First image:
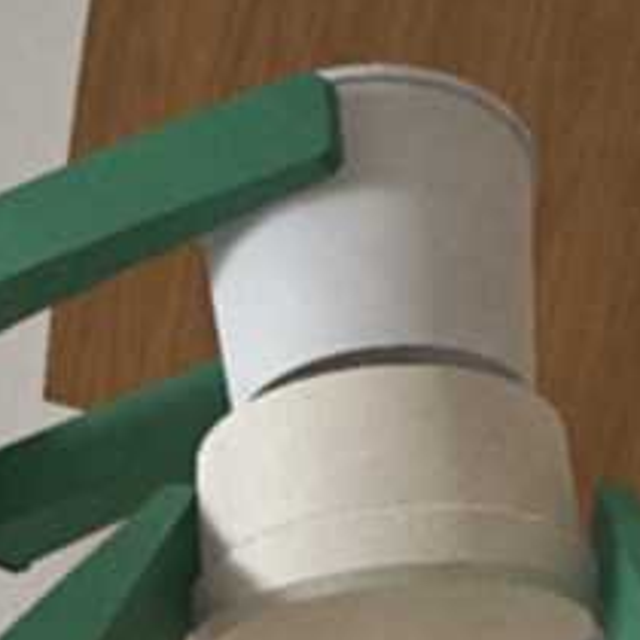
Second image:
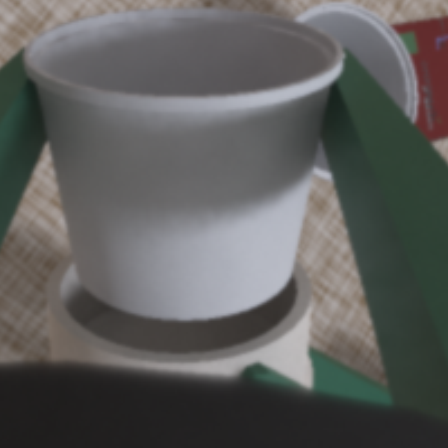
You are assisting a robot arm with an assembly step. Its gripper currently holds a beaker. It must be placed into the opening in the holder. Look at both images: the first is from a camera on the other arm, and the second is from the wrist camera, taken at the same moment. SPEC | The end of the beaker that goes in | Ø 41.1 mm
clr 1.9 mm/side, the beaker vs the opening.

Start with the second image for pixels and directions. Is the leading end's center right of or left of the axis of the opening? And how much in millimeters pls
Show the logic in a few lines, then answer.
Leading end at (184, 259), opening at (179, 284)
Gap along the axis ≈ 4.6 mm
Pushed straight in, it lands at (184, 280)
Its miss has a component of 5.0 px right
Scale that way ≈ 5.27 px/mm
Offset = 5.0 / 5.27 = 0.9 mm
=> Right, 0.9 mm
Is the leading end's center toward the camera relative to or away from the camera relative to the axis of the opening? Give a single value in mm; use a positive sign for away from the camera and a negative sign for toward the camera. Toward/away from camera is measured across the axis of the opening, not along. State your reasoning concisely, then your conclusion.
The second image: leading end at (184, 259), opening at (179, 284)
The first image: leading end at (386, 424), opening at (382, 460)
Let g be the gap along the axis, d the offset away from the second image's camera, and s the offset to the right in the second image
s ≈ 0.9 mm
In the second image it looks 4.8 mm out along the axis: 0.85 g + 0.52 d = 4.8
In the first image it looks 1.1 mm across the axis (right is positive): 0.91 d - 0.41 s = 1.1
Solving: g = 4.7 mm, d = 1.6 mm
=> +1.6
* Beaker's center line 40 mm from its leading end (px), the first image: (364, 197)
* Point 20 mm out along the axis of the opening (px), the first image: (370, 336)
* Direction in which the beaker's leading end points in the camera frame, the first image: [0.10, 0.91, -0.39]
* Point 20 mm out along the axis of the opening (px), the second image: (178, 189)
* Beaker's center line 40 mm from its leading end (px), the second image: (183, 55)
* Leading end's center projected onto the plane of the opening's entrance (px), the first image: (389, 454)
